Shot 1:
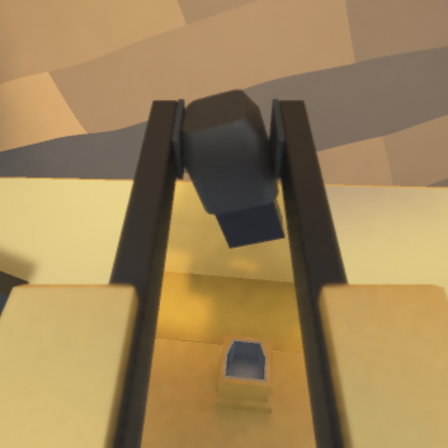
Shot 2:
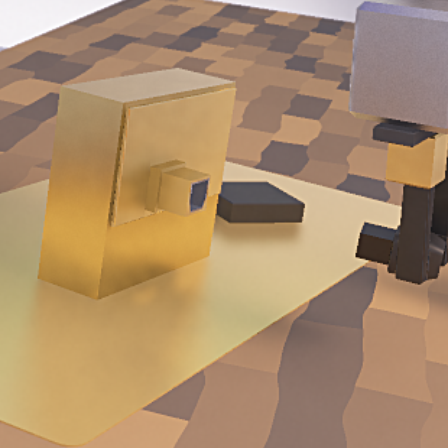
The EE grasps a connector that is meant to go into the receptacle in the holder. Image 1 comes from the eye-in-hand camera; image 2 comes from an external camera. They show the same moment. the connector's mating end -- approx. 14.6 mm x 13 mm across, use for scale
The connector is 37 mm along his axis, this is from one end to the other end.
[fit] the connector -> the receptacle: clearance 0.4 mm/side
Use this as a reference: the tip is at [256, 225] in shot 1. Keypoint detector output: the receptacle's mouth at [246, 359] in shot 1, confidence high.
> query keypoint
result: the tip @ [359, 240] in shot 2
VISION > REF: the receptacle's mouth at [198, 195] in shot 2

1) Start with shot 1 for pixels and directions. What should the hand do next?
Swing the connector's back end 17.2° to the right, pivoting on its tip. Twist it 5.5° clockwise, as seen from its back end. Shift the connector 1.6 mm away from the viewer. Then slide it straight in.
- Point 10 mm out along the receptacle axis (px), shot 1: [246, 348]
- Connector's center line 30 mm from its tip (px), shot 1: [223, 136]
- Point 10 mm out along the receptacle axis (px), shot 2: [216, 201]
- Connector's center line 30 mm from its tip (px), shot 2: [425, 256]
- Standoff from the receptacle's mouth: 85.2 mm
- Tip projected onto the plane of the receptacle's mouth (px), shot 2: [198, 192]
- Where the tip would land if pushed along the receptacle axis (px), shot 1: [245, 363]
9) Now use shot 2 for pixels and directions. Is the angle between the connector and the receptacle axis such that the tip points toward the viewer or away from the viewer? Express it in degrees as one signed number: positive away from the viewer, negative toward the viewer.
-17.0
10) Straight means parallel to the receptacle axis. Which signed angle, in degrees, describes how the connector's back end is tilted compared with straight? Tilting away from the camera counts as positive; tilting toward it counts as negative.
+17.0°
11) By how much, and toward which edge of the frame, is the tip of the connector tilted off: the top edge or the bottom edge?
3.1° toward the bottom edge
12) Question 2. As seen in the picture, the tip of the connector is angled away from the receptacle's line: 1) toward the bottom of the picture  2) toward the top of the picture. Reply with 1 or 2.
1
